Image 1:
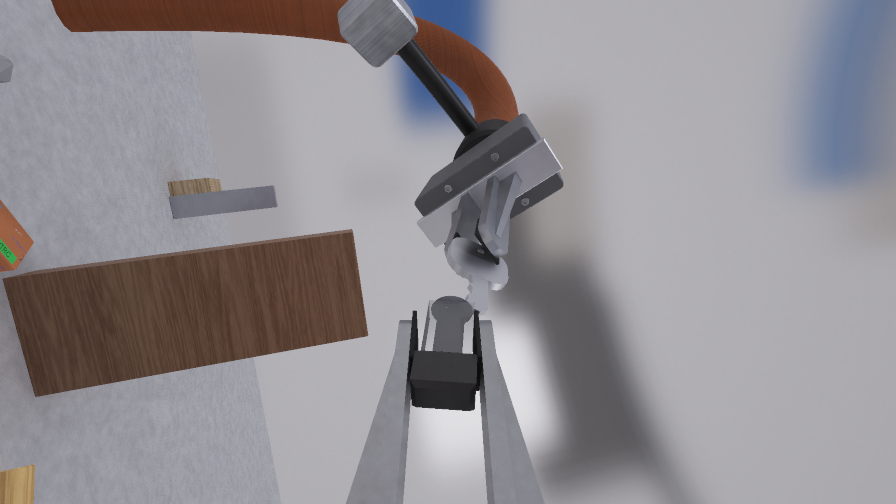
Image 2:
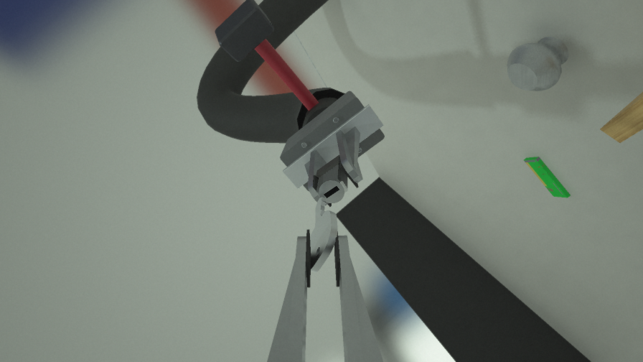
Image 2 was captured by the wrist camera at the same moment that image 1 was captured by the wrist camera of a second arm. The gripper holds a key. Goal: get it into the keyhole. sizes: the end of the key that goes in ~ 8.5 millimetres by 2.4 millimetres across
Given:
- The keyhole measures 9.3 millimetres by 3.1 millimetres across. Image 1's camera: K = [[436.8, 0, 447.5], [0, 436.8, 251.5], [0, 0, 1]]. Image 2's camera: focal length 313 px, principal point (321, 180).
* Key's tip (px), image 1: (475, 312)
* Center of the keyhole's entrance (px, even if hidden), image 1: (451, 311)
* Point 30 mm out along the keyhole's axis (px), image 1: (457, 259)
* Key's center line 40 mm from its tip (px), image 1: (478, 256)
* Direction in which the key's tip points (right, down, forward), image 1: [-0.08, 0.48, -0.87]
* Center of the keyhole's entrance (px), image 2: (331, 192)
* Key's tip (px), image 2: (320, 200)
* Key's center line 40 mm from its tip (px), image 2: (321, 248)
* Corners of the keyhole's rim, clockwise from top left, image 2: (323, 194), (336, 185), (339, 189), (326, 198)
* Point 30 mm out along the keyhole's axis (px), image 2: (329, 219)
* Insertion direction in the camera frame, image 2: [0.07, -0.41, 0.91]
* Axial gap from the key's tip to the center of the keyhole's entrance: 0.4 mm
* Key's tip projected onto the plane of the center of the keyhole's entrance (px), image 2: (320, 200)
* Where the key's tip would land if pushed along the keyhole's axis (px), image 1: (475, 313)
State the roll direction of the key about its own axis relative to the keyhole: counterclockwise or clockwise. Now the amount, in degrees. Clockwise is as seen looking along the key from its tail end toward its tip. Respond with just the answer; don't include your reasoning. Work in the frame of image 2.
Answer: Counterclockwise, 25.1 degrees
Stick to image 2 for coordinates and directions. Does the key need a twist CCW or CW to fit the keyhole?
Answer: It needs a 25.1° twist CW.
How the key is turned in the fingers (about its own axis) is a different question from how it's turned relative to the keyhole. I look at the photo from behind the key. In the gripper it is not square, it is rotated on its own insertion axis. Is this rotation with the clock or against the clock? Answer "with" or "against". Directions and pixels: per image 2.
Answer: with
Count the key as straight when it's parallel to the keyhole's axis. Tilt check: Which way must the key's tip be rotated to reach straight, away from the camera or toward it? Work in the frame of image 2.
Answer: The tip must be rotated 5.7° away from the camera.
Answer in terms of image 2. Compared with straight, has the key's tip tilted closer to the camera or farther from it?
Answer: Closer to the camera.
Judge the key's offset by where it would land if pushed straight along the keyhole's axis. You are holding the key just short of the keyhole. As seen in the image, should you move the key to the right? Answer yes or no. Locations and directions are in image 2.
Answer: Yes
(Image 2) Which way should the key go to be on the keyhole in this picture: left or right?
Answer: right
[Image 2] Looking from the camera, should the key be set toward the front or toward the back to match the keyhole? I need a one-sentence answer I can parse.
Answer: It should be set toward the front.
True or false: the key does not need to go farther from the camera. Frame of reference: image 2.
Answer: True
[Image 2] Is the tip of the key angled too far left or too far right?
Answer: Too far left
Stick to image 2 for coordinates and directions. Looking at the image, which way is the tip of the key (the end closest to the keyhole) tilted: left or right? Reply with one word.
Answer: left
